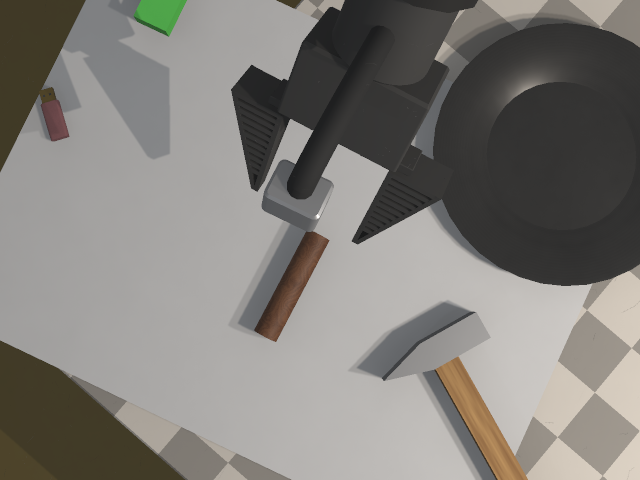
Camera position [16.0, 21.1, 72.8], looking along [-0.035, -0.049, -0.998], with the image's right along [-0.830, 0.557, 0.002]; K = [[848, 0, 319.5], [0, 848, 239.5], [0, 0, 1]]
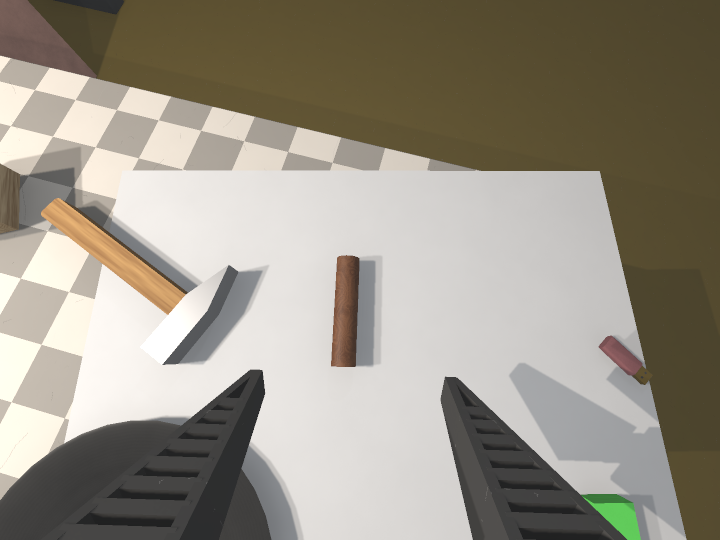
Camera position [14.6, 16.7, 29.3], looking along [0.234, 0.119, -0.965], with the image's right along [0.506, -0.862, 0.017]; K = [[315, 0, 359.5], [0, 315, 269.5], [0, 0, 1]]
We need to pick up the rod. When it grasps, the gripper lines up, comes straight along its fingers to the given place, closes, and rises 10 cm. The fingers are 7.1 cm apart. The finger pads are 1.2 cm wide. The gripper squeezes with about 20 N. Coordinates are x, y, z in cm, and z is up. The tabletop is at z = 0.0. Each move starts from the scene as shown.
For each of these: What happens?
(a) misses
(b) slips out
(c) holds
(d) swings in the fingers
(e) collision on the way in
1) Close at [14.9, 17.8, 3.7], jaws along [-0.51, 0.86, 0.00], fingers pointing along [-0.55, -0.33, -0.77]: a
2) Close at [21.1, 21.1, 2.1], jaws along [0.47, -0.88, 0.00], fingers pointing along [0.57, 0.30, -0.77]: b
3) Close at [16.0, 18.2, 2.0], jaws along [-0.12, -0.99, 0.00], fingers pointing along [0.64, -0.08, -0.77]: b
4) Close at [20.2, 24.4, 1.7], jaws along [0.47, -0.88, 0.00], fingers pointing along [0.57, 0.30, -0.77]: e
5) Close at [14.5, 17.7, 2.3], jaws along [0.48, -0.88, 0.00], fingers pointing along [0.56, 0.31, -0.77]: b
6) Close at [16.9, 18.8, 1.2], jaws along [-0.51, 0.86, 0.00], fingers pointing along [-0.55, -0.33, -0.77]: c
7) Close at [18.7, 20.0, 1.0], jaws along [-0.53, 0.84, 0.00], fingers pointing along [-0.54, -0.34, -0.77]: c
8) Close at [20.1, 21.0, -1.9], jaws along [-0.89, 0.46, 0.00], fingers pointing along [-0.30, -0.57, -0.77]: e
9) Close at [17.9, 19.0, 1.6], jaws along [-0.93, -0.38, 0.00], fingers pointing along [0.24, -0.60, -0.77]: e
